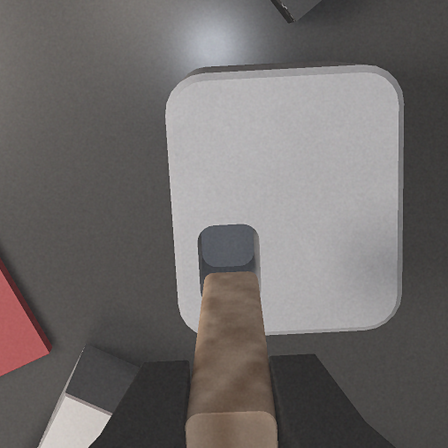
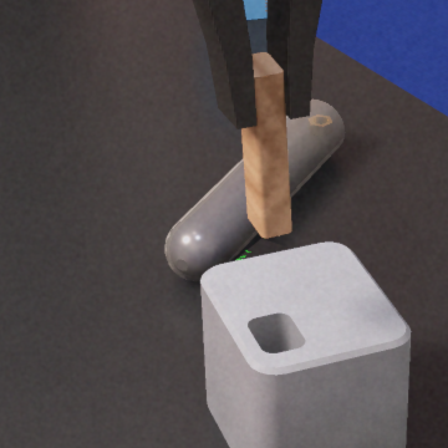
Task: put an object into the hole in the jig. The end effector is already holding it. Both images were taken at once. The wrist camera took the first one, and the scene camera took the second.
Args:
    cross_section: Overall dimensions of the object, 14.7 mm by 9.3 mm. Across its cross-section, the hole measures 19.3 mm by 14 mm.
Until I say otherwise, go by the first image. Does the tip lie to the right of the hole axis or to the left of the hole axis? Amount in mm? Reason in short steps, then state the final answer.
Tip at [232, 312], hole at [229, 265]
Gap along the axis ≈ 36.7 mm
Pushed straight in, it lands at [228, 251]
Its miss has a component of 0.4 px to the left
Scale that way ≈ 4.42 px/mm
Offset = 0.4 / 4.42 = 0.1 mm
=> 0.1 mm left

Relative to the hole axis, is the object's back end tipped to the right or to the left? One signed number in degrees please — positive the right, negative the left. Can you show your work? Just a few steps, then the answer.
Tip at [232, 312]
30 mm back along its center line: [233, 390]
If it were straight, that would be at [239, 398]
The difference has a component of 5.4 px to the left
At about 7.62 px/mm, that's 5.4 / 7.62 = 0.7 mm
Its back end leans asin(0.7 / 30) = 1° that way, so its tip points to the right
=> -1

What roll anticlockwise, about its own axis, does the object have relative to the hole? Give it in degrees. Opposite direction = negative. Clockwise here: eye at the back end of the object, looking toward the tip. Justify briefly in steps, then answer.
Across its tip, its midline runs from [205, 313] to [259, 311]
Matched to the hole, that would run from [205, 313] to [259, 311]
So it's rolled about 0°
=> 0

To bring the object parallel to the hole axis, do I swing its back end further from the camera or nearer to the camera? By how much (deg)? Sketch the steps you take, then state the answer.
Tip at [232, 312]
30 mm back along its center line: [233, 390]
If it were straight, that would be at [239, 398]
The difference has a component of 8.1 px nearer to the camera
At about 6.94 px/mm, that's 8.1 / 6.94 = 1.2 mm
Its back end leans asin(1.2 / 30) = 2° that way, so its tip points further from the camera
=> 2 degrees further

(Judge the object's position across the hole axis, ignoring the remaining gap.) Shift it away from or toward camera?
Away
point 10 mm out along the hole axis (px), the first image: [230, 280]
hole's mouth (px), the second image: [276, 333]
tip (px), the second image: [269, 224]
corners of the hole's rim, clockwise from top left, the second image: [243, 320], [286, 310], [309, 345], [265, 356]
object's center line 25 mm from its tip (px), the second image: [264, 147]
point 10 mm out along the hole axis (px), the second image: [275, 305]
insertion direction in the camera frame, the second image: [0.00, 0.80, 0.60]
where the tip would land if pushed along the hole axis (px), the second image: [271, 326]

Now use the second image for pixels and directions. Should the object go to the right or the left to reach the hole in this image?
The right

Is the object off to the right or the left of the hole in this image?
The left

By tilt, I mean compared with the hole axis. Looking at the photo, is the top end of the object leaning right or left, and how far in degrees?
Left, 2°

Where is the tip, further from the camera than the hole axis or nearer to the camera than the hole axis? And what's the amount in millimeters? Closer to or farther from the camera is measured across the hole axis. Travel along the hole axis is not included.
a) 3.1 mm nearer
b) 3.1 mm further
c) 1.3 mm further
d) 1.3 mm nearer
b
